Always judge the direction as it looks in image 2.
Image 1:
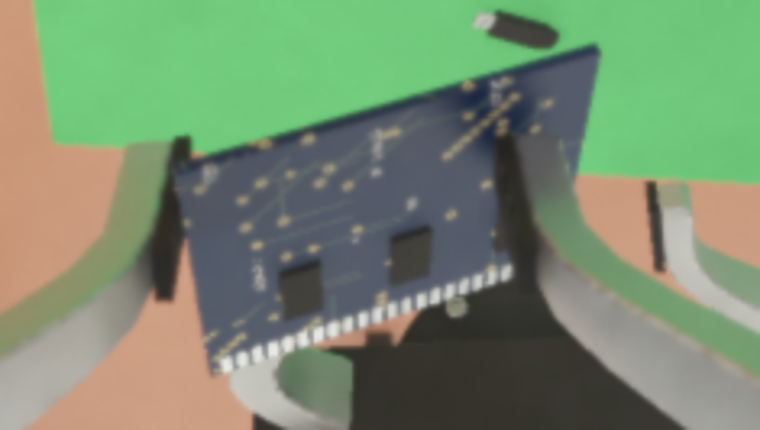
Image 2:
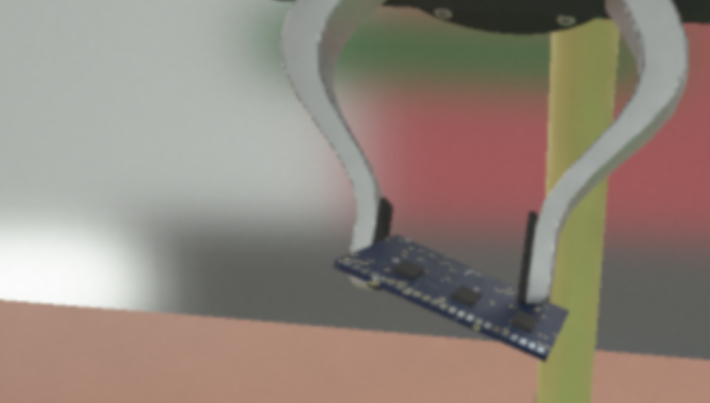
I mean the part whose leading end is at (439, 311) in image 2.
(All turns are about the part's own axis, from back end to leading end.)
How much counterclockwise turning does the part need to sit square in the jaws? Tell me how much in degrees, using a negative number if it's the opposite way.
18
